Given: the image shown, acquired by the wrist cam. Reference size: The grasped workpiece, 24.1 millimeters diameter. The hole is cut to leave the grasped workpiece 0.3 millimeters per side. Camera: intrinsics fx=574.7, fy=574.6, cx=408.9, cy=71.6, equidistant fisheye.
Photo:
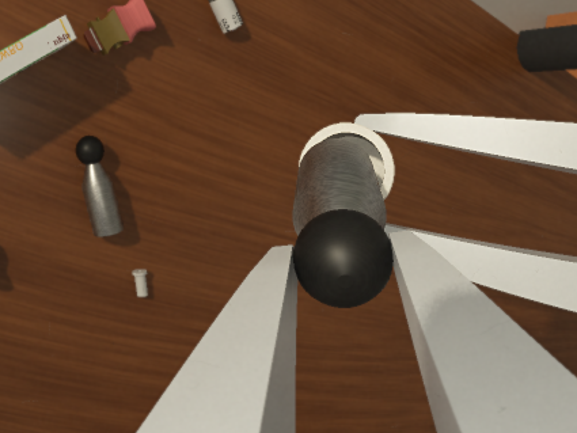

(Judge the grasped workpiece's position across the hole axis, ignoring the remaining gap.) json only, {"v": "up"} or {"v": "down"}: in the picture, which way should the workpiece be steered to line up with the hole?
{"v": "up"}
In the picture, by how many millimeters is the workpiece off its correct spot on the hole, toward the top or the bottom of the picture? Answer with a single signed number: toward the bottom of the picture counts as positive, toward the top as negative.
+2 mm
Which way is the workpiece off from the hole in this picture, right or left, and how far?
Left, 3 mm
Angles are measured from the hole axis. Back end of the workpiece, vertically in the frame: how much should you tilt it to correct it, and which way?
17°, up
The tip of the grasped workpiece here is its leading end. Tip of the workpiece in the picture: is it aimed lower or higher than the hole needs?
higher
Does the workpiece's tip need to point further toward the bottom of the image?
Yes
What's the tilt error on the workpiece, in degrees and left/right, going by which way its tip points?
6° left
